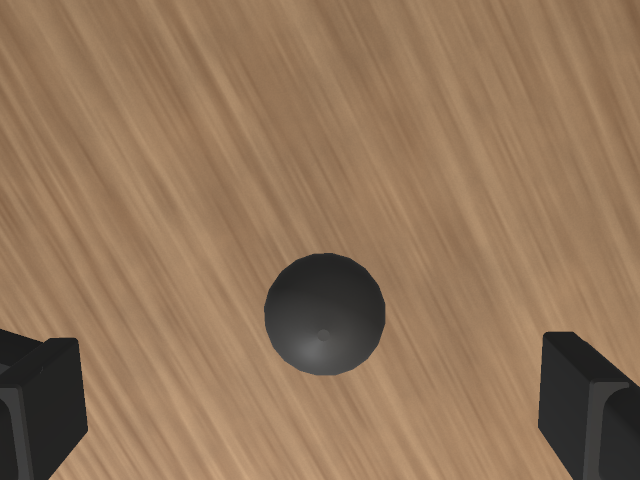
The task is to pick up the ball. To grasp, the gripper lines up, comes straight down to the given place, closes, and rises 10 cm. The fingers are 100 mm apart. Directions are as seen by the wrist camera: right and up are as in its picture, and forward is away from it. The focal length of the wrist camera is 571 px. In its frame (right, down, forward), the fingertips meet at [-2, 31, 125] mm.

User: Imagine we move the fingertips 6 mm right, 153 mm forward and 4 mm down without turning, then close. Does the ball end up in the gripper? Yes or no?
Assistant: Yes

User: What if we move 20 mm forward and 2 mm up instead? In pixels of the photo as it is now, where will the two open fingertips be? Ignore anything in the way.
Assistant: [115, 357] and [509, 353]

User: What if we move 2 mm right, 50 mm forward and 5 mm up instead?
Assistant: [156, 329] and [481, 325]

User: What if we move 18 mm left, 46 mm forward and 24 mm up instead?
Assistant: [88, 266] and [420, 261]
